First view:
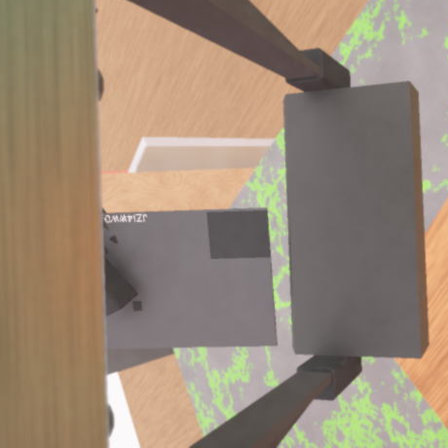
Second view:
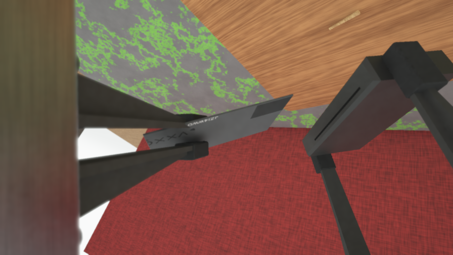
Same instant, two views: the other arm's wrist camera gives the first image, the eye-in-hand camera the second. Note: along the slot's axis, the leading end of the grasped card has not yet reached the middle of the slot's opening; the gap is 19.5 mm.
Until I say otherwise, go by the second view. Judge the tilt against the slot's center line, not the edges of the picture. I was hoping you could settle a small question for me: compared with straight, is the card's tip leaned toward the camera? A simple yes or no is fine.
No
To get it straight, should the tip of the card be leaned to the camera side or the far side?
Lean it 5° to the camera side.
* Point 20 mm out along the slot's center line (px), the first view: [236, 212]
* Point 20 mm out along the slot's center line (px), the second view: [300, 122]
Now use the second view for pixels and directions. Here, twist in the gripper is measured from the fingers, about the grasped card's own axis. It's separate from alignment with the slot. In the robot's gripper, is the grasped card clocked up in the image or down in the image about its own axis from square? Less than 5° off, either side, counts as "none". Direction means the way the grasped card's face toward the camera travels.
Up
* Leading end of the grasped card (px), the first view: [272, 277]
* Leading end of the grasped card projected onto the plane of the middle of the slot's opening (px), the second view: [304, 111]
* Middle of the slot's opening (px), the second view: [333, 118]
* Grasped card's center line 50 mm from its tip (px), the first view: [145, 280]
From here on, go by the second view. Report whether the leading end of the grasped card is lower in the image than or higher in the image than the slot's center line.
Higher
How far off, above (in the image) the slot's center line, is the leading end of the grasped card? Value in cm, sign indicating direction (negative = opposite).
0.64
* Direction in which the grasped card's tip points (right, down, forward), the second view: [0.93, -0.26, 0.24]
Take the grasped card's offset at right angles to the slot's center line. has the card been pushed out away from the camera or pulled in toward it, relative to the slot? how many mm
pushed out away from the camera, 32.5 mm
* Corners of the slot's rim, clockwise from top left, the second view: [358, 87], [359, 90], [315, 140], [314, 138]
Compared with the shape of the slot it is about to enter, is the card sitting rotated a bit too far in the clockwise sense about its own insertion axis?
Yes
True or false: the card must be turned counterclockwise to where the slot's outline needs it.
True
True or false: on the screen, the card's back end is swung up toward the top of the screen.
False
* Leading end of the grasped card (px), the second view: [278, 114]
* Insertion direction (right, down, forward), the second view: [0.98, -0.12, 0.15]
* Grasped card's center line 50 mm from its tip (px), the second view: [208, 134]
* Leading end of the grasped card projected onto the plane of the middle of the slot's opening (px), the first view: [320, 277]
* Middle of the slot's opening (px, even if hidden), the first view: [291, 210]
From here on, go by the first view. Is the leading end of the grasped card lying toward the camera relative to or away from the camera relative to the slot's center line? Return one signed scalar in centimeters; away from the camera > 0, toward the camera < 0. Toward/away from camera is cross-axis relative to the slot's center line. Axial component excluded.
2.33
